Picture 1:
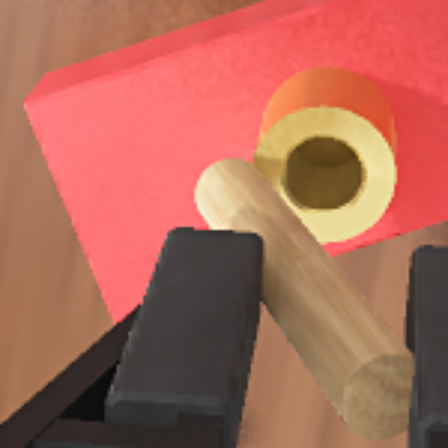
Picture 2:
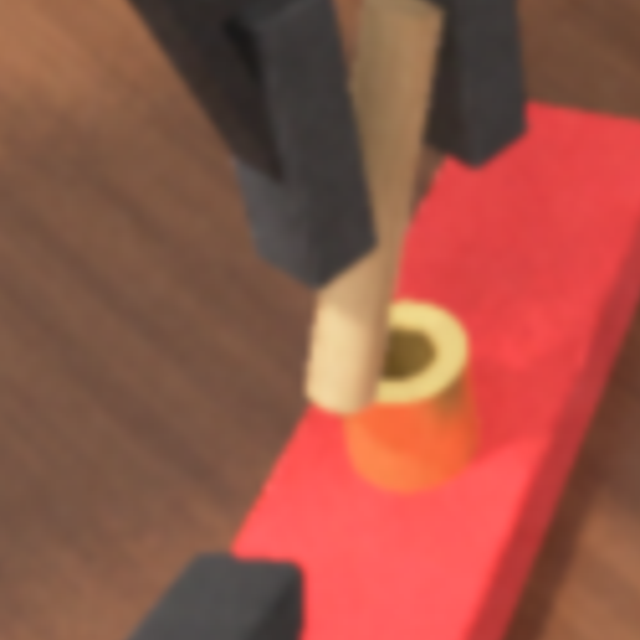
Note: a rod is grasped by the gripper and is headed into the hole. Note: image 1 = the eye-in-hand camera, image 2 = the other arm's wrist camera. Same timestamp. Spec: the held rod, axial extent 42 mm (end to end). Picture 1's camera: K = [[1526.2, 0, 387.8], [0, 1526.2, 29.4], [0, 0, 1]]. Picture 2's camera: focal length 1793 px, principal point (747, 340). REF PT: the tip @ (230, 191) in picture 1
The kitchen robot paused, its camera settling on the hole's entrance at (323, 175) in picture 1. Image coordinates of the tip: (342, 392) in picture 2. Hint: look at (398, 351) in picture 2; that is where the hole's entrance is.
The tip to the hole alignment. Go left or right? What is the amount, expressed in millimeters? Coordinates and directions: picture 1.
right, 8.7 mm
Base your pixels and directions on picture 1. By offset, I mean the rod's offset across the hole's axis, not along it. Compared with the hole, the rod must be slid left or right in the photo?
Right
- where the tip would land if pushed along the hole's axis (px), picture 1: (232, 182)
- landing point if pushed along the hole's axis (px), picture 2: (346, 409)
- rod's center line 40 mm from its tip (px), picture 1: (377, 385)
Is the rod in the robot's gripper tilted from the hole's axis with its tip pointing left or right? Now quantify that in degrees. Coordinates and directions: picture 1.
left, 21 deg
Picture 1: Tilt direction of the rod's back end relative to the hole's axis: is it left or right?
right
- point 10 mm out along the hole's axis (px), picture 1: (319, 212)
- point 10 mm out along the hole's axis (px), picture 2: (385, 283)
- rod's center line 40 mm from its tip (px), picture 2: (400, 20)
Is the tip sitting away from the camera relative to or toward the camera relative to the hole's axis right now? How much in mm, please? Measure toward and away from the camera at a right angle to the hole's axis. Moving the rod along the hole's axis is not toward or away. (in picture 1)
away, 2.5 mm
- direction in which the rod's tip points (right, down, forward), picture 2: [-0.24, 0.85, 0.47]
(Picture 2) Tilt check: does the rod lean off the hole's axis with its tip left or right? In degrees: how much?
left, 17 deg
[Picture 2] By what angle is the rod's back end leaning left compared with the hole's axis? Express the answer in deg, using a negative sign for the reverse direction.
-17
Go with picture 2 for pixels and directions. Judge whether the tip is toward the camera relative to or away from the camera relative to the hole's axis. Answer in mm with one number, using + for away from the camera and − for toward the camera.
-6.5
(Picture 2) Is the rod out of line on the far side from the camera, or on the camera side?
On the camera side, 6.5 mm.
